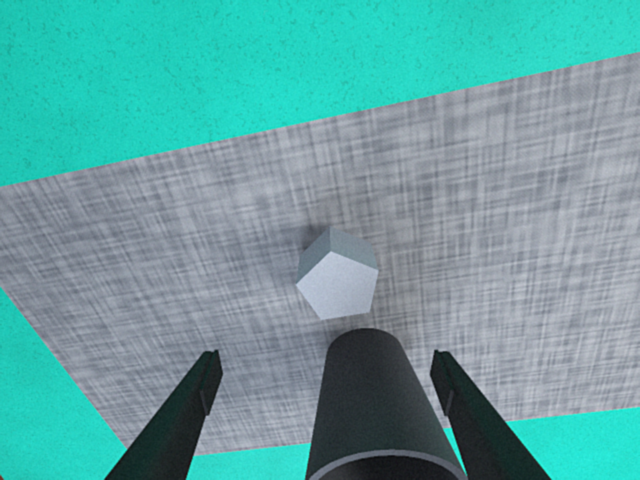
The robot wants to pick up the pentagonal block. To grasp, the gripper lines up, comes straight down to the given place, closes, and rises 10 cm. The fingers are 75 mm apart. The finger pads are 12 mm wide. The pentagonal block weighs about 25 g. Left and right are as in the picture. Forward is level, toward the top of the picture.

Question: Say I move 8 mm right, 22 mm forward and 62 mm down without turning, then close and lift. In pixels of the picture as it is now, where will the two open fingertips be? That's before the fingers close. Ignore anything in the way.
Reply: (267, 233) and (417, 232)

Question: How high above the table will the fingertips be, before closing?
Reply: 9 mm

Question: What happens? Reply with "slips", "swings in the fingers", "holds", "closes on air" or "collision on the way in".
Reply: slips
